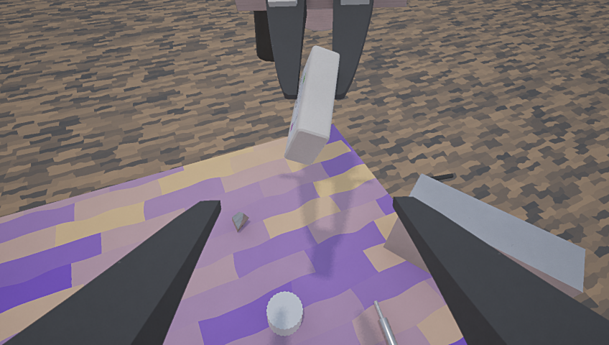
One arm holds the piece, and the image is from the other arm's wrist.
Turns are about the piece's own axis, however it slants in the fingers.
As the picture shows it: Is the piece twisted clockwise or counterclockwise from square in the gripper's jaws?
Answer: Clockwise

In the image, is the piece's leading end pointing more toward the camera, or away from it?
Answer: Toward
